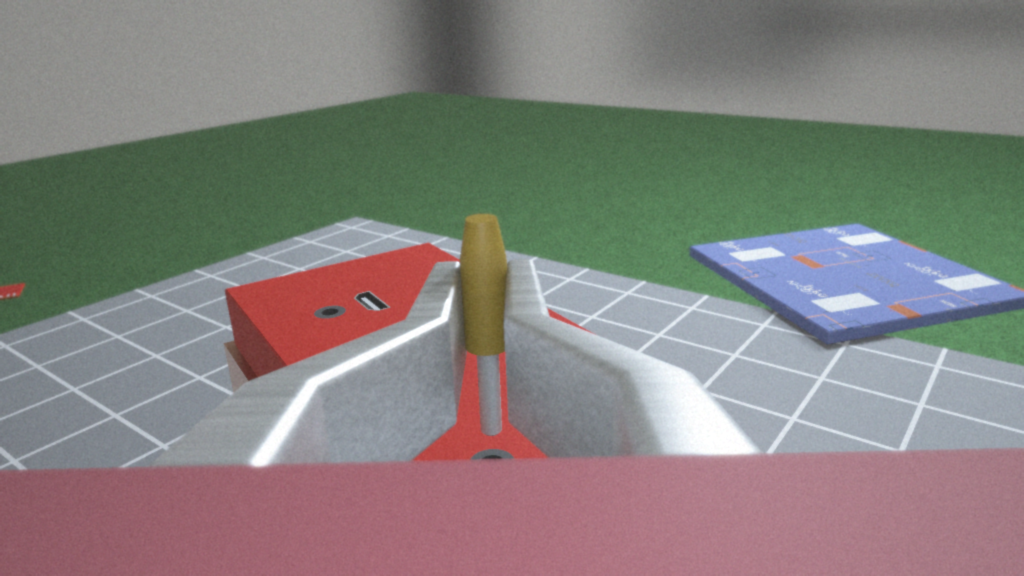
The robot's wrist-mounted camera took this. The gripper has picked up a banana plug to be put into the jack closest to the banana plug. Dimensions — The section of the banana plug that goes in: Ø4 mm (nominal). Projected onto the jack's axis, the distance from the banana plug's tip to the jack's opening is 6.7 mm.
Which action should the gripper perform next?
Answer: It's lined up and straight, so guide it straight in.
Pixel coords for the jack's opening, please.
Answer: (492, 462)
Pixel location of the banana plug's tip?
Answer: (491, 431)
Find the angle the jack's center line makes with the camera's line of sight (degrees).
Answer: 54 degrees
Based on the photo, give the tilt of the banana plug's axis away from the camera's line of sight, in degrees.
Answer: 56 degrees
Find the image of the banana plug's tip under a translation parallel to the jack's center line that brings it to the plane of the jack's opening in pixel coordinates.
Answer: (492, 461)
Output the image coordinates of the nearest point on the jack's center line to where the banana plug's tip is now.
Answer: (490, 432)
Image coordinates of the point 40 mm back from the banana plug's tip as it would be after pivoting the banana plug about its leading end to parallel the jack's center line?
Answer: (481, 226)
